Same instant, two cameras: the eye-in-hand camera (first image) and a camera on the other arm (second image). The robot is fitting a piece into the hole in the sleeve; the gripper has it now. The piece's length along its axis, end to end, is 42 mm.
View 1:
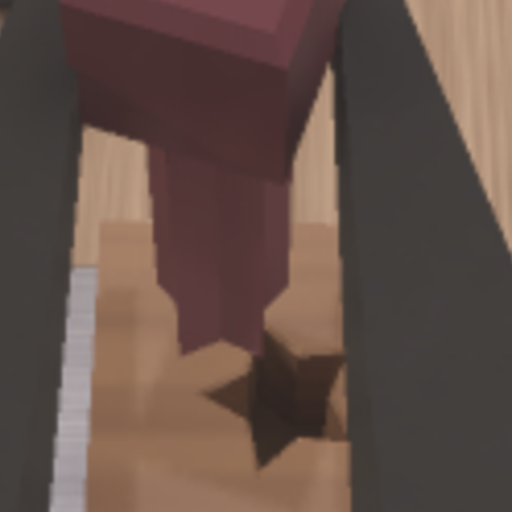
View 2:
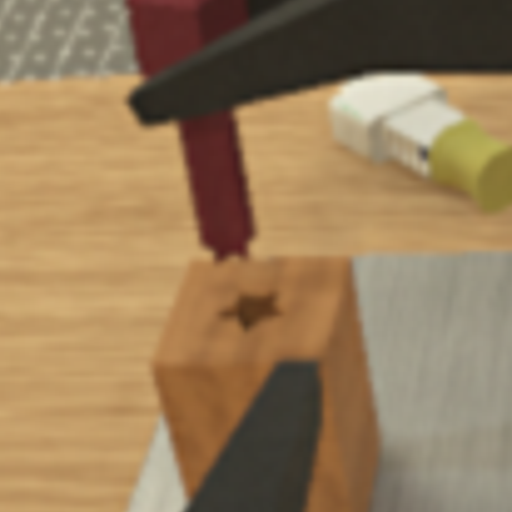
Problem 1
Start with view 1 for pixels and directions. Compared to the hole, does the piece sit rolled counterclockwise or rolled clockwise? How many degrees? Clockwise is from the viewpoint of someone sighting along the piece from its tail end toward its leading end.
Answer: 18° clockwise
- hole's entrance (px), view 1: (284, 394)
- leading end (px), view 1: (222, 306)
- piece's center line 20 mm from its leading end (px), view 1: (218, 153)
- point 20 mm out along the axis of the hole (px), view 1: (295, 260)
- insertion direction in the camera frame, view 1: [-0.04, 0.61, 0.79]
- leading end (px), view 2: (230, 248)
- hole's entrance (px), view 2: (253, 308)
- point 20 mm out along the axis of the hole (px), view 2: (229, 191)
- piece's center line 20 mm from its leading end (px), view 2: (207, 125)
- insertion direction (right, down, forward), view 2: [0.03, 0.82, 0.57]
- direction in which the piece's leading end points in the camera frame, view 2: [0.02, 0.81, 0.59]
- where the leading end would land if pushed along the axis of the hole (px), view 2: (246, 325)
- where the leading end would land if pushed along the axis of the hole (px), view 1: (221, 392)
